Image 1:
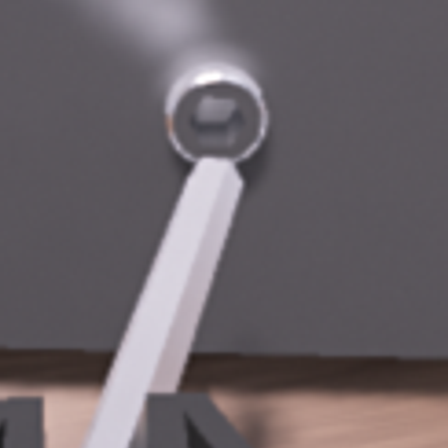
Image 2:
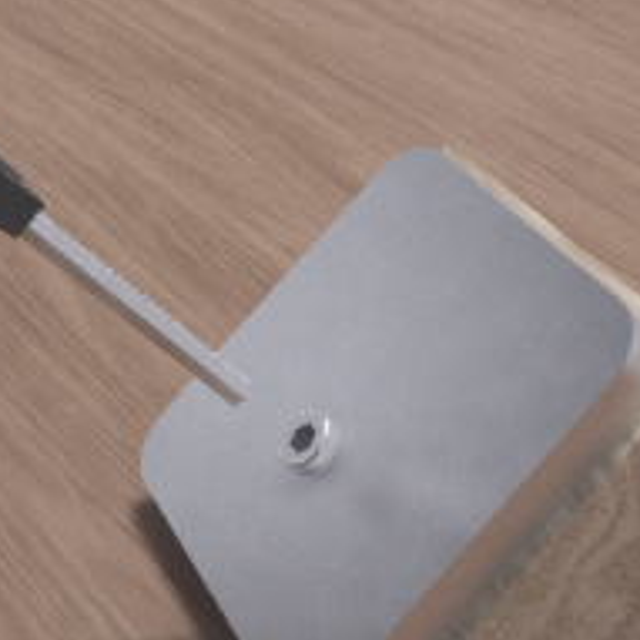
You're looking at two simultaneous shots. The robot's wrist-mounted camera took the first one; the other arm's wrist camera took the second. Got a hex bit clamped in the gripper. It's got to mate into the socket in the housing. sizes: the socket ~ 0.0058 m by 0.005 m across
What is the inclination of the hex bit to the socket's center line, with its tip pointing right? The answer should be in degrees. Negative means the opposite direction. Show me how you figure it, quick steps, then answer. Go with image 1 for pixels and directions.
Tip at (216,179)
30 mm back along its center line: (160,333)
If it were straight, that would be at (247,344)
The difference has a component of 83.5 px left
At about 13.34 px/mm, that's 83.5 / 13.34 = 6.3 mm
Its tail end leans asin(6.3 / 30) = 12° that way, so its tip points right
Answer: 12

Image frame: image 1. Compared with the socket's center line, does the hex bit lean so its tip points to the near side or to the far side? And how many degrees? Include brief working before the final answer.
Tip at (216,179)
30 mm back along its center line: (160,333)
If it were straight, that would be at (247,344)
The difference has a component of 23.2 px to the near side
At about 11.97 px/mm, that's 23.2 / 11.97 = 1.9 mm
Its tail end leans asin(1.9 / 30) = 4° that way, so its tip points to the far side
Answer: far side, 4°

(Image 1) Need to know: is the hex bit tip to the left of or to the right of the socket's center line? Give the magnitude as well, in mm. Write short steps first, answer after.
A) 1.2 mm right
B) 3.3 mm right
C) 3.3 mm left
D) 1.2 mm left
Tip at (216,179), socket at (217,122)
Gap along the axis ≈ 13.9 mm
Pushed straight in, it lands at (204,122)
Its miss has a component of 12.2 px left
Scale that way ≈ 10.05 px/mm
Offset = 12.2 / 10.05 = 1.2 mm
Answer: D
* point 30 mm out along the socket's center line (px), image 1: (246,259)
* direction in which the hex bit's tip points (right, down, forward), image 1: [0.18, -0.24, 0.95]
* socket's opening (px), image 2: (302,438)
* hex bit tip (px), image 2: (242,395)
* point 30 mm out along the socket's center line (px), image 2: (175,349)
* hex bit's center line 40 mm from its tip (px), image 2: (48,239)
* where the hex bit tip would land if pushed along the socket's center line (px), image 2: (299,435)
